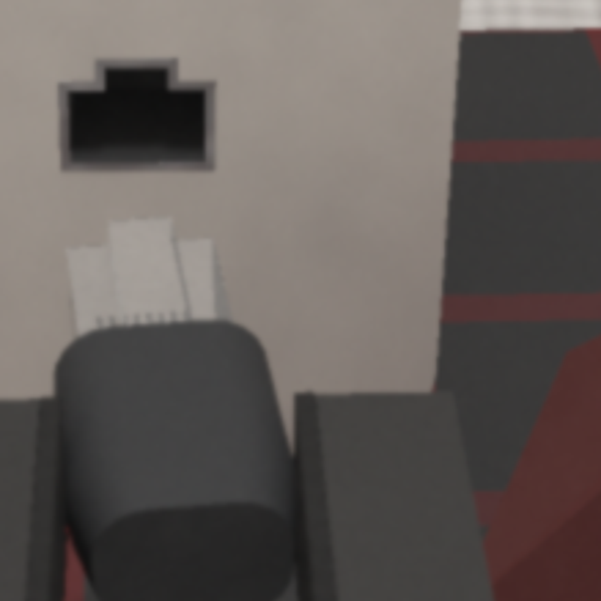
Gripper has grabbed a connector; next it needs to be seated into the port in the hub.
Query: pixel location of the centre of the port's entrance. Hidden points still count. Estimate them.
(137, 126)
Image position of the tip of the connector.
(140, 276)
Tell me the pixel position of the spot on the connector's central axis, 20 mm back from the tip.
(167, 422)
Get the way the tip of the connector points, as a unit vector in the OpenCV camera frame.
[-0.10, -0.56, 0.82]
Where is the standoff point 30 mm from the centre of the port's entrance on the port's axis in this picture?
(135, 302)
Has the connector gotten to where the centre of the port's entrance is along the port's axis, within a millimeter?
no
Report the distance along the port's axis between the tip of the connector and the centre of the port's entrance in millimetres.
27.3 mm
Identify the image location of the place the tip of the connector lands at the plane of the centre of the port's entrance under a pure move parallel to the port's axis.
(141, 119)
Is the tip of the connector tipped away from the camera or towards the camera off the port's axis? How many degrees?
1° towards
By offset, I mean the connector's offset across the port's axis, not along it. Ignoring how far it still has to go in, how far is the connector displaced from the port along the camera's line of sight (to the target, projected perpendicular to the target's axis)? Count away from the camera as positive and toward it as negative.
-0.7 mm
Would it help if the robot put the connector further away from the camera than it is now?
Yes
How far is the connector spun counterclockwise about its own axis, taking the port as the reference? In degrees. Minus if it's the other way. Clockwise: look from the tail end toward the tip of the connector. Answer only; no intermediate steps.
1
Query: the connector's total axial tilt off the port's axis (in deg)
6
